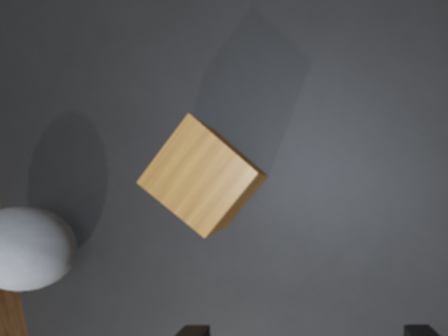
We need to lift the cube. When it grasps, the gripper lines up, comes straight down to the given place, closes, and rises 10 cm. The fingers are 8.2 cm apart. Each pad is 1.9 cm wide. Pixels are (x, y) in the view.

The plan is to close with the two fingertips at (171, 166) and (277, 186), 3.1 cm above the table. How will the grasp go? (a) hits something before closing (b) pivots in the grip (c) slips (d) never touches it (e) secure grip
a
